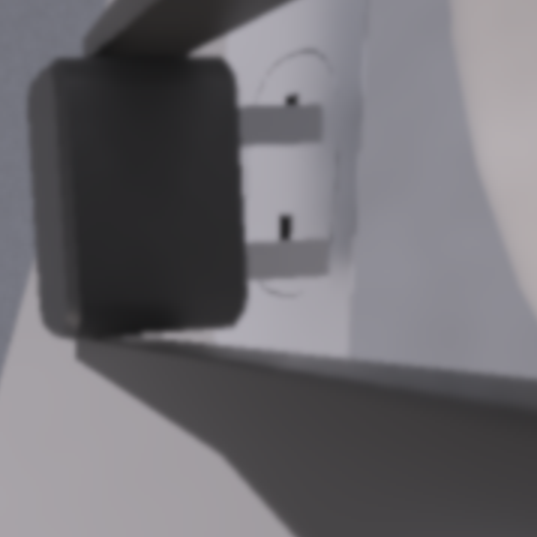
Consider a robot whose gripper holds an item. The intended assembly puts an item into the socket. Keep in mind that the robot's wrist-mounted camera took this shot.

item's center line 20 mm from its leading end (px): (208, 196)
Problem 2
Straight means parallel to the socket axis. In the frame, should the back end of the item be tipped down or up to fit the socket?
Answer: up
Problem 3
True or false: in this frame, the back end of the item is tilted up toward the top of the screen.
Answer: False
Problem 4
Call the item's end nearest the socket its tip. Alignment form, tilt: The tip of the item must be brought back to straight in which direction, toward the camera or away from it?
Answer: The tip must be brought back 2° away from the camera.
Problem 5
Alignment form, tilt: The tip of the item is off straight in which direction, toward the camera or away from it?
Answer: The tip is off straight by 2° toward the camera.
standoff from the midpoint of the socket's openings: 3.6 mm
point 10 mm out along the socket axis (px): (238, 172)
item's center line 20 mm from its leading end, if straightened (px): (210, 185)
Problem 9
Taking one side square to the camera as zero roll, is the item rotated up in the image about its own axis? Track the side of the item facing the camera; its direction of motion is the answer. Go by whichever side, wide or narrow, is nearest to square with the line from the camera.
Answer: yes
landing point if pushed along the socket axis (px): (340, 192)
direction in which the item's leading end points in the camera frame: [0.97, -0.07, 0.22]
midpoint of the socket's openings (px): (288, 174)
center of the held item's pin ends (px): (321, 191)
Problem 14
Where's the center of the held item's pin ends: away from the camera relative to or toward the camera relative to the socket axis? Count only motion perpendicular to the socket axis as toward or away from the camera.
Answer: toward
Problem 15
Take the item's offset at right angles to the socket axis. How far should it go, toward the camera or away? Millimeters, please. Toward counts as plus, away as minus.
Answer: -19.4 mm
